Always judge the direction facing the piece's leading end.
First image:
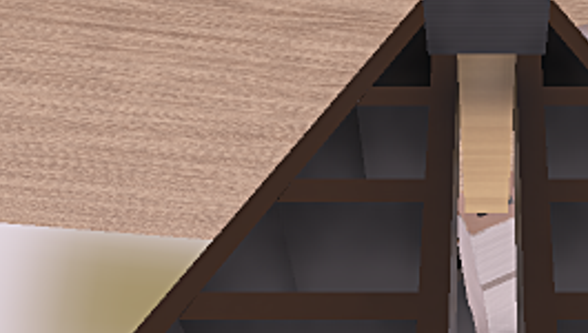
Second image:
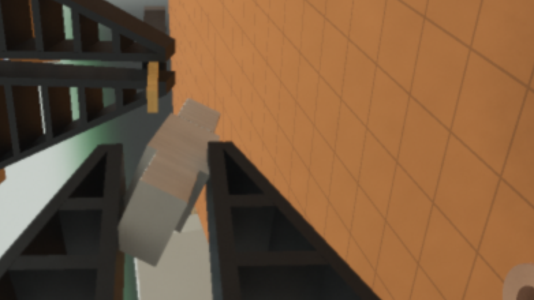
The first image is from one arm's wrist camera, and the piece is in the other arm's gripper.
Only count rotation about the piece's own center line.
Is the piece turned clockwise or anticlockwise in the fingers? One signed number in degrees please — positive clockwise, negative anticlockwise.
-25
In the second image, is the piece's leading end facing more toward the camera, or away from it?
Away
